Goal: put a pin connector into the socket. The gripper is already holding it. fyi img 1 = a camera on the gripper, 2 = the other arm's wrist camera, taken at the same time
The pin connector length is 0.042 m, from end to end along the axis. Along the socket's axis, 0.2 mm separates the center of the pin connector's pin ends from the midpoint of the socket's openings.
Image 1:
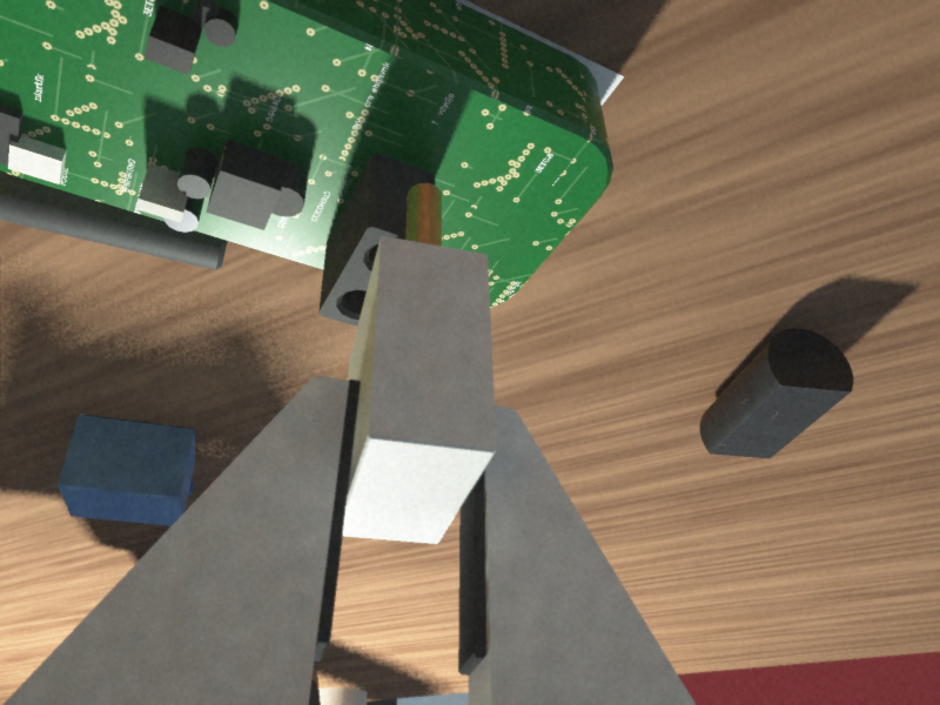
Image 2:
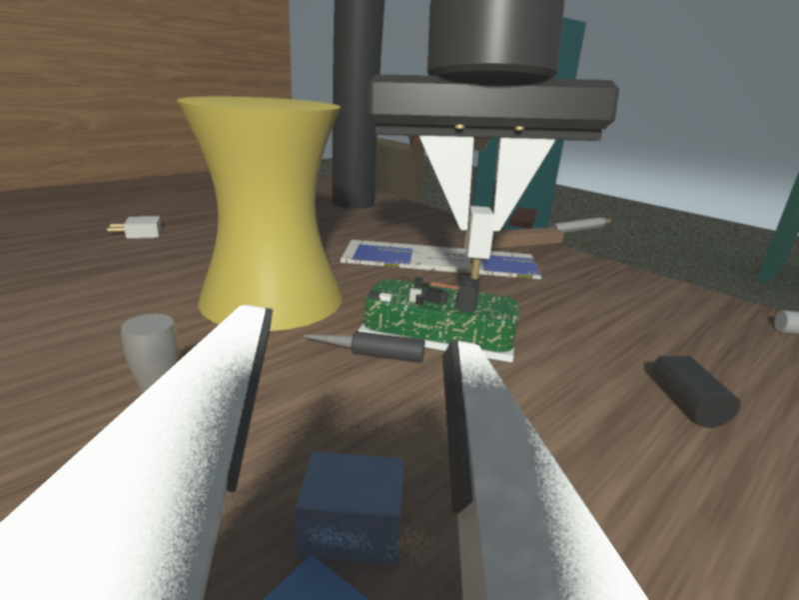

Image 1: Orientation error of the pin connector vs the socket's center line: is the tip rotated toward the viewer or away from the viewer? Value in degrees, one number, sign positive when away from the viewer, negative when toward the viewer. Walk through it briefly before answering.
If it were straight, the pin connector would be seen about 45° from end-on
It's seen about 45° from end-on
Its rear end leans 45 - 45 = 0°
Final answer: 0

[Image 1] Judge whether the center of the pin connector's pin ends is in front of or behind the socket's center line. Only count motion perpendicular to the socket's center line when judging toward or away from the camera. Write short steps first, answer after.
Image 1: tip at [415, 226], socket at [374, 283]
Image 2: tip at [473, 274], socket at [470, 281]
Let g be the gap along the axis, d the offset away from image 1's camera, and s the offset to the right in image 1
s ≈ 5.8 mm
In image 1 it looks -8.5 mm out along the axis: 0.76 g + 0.65 d - 0.02 s = -8.5
In image 2 it looks 4.6 mm out along the axis: 0.95 g - 0.3 d + 0.09 s = 4.6
Solving: g = 0.2 mm, d = -13.1 mm
Final answer: In front

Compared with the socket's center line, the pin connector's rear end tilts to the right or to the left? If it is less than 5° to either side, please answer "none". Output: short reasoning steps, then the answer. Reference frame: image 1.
Tip at [415, 226]
30 mm back along its center line: [410, 405]
If it were straight, that would be at [412, 405]
The difference has a component of 1.7 px to the left
At about 8.34 px/mm, that's 1.7 / 8.34 = 0.2 mm
Its rear end leans asin(0.2 / 30) = 0° that way
Final answer: none

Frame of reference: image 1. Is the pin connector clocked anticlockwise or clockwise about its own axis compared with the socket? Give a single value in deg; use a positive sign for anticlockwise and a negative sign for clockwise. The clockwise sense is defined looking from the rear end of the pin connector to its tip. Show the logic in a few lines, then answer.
Across its tip, its midline runs from [400, 223] to [430, 229]
Matched to the socket, that would run from [401, 221] to [429, 231]
So it's rolled about 12° anticlockwise
Final answer: 12

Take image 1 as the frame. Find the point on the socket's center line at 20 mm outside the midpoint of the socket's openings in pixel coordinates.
[368, 391]

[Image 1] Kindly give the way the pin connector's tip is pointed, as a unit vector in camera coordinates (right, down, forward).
[-0.02, -0.81, 0.58]

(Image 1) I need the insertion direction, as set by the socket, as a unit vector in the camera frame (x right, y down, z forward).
[-0.03, -0.81, 0.58]

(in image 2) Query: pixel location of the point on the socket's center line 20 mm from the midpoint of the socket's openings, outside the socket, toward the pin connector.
[474, 250]

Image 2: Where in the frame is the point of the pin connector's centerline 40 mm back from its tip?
[481, 213]

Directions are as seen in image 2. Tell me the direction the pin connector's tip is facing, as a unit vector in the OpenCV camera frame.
[-0.07, 0.93, 0.36]

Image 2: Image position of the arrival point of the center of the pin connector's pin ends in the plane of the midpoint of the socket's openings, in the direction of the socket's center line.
[473, 275]

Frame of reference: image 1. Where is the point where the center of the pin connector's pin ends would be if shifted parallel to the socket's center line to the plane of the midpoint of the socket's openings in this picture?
[415, 225]
